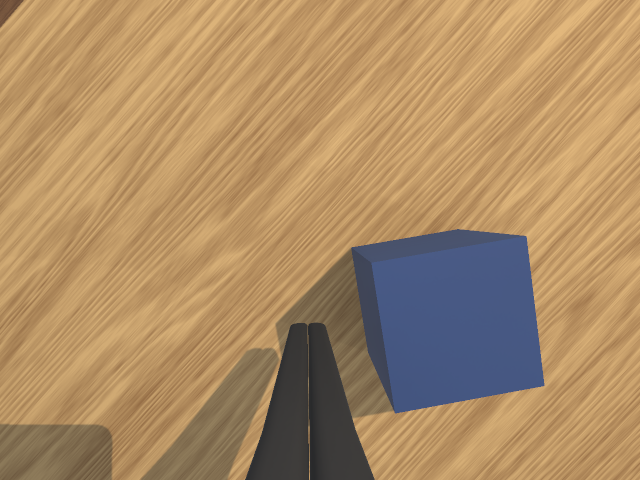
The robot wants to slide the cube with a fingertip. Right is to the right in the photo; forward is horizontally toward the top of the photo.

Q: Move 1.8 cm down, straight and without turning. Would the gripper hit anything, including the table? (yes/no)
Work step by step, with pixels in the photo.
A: Path of the gripper's tip: (307, 330) to (307, 315)
Height above the table: 2.6 cm to 0.8 cm
Nothing is in the way.
Answer: no
